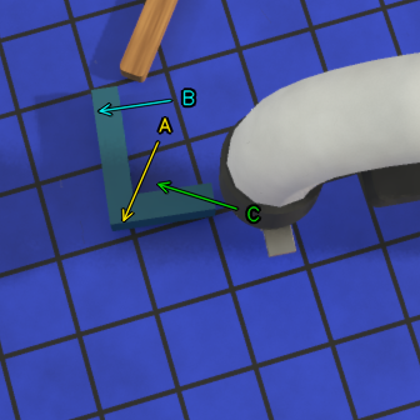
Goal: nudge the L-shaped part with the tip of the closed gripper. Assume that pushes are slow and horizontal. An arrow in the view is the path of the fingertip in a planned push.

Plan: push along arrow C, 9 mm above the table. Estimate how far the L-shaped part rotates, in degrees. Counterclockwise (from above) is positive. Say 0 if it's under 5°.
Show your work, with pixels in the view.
The push goes from (236, 208) to (158, 184).
In the view, it goes mostly left.
The center of mass is at (136, 175).
The push's line passes through the center of mass.
Pushing left, through the center of mass, slides it with almost no turn.
Answer: 0
